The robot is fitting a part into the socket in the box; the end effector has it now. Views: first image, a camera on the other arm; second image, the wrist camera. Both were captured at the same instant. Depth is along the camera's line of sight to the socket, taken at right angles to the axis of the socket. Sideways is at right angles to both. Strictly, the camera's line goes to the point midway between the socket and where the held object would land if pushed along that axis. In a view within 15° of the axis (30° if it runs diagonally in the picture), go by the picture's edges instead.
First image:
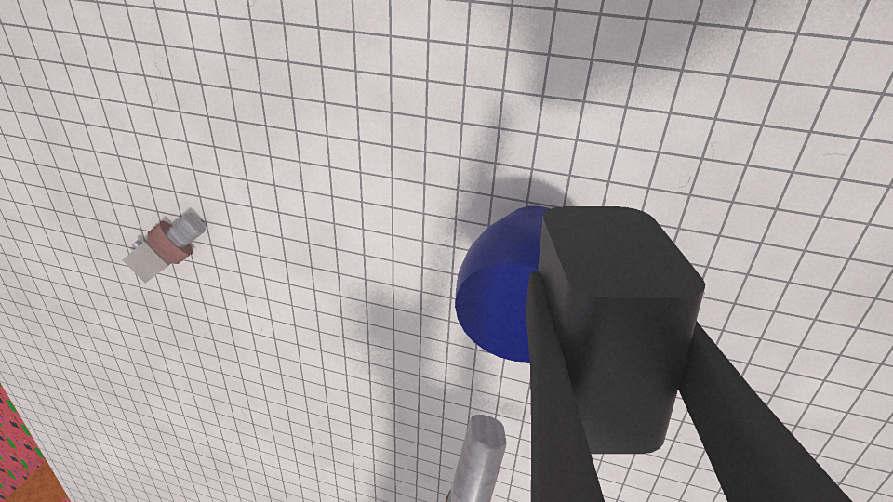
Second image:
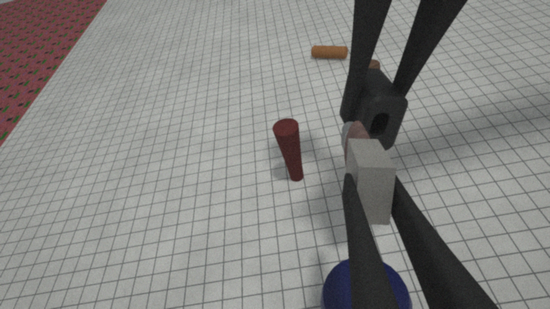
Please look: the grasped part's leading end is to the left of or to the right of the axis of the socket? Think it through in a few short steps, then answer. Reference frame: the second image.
Tip at (349, 135), socket at (379, 125)
Gap along the axis ≈ 8.9 mm
Pushed straight in, it lands at (344, 125)
Its miss has a component of 30.2 px to the left
Scale that way ≈ 2.01 px/mm
Offset = 30.2 / 2.01 = 15.0 mm
Answer: left
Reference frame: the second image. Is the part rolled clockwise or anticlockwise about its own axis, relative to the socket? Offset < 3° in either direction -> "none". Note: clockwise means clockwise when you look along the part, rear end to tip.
anticlockwise
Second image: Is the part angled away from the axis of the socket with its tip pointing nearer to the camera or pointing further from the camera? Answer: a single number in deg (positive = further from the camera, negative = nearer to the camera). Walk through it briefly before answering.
If it were straight, the part would be seen about 40° from end-on
It's seen about 18° from end-on
Its rear end leans 40 - 18 = 22° nearer to the camera, so its tip points further from the camera
Answer: 22
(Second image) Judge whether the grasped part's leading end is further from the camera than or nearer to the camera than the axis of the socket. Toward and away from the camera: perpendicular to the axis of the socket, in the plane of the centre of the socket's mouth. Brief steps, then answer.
The second image: tip at (349, 135), socket at (379, 125)
The first image: tip at (488, 429), socket at (582, 397)
Let g be the gap along the axis, d the offset away from the second image's camera, and s the offset to the right in the second image
s ≈ -15.0 mm
In the second image it looks -3.8 mm out along the axis: 0.66 g + 0.75 d + 0.05 s = -3.8
In the first image it looks 11.0 mm out along the axis: 0.75 g - 0.63 d + 0.21 s = 11.0
Solving: g = 8.9 mm, d = -11.9 mm
Answer: nearer
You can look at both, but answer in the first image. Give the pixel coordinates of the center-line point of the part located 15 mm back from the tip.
(470, 491)
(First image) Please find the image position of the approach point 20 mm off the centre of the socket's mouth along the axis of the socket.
(571, 464)
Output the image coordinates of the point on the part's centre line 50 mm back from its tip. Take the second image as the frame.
(365, 175)
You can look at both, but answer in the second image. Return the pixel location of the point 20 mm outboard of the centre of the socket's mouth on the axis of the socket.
(395, 148)
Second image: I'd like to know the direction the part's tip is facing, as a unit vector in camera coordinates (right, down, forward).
[0.10, -0.33, 0.94]
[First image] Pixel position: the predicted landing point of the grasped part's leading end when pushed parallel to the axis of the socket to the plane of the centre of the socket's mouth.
(489, 398)
